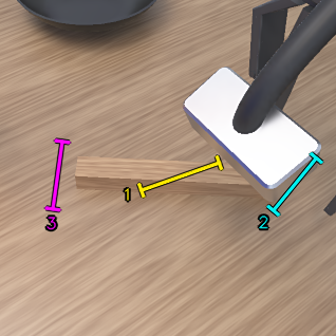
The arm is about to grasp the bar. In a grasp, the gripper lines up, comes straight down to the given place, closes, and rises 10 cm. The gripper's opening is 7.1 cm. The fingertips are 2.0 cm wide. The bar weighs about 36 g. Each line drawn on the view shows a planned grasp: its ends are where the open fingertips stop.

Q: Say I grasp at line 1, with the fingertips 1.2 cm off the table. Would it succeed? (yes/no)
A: no
